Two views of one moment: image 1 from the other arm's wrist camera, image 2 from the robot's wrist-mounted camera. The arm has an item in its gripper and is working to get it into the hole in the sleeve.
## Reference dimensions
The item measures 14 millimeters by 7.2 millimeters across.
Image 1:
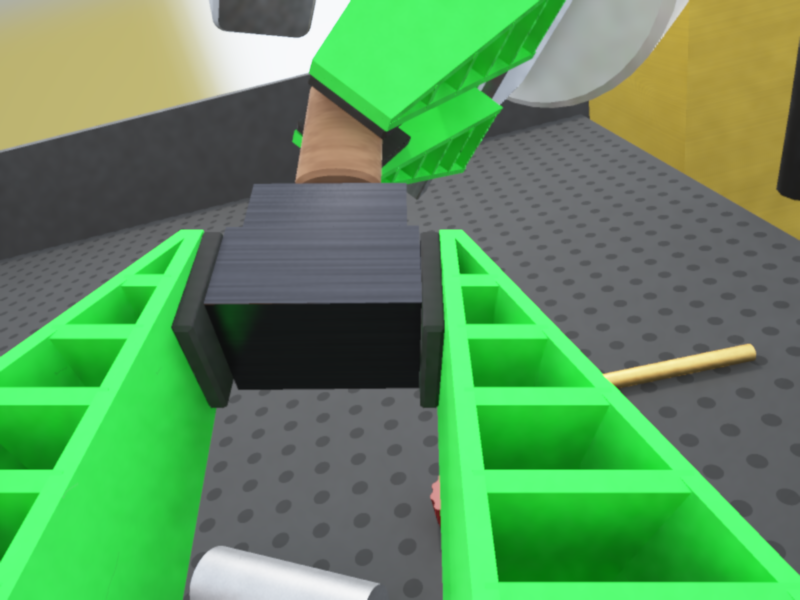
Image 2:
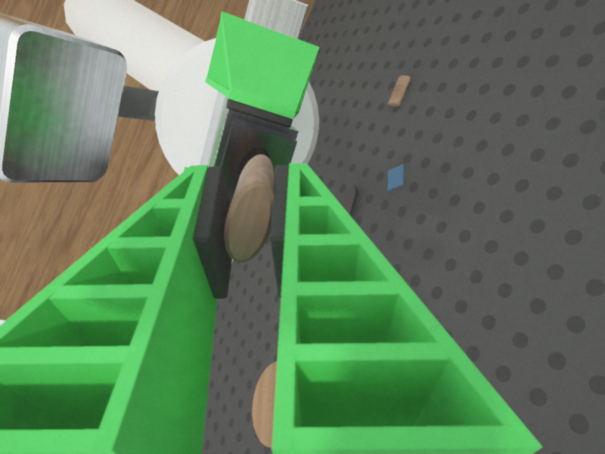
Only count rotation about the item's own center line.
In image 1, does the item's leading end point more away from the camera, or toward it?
Toward
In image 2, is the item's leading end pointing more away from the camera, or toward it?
Away
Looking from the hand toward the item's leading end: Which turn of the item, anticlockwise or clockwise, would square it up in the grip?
Anticlockwise
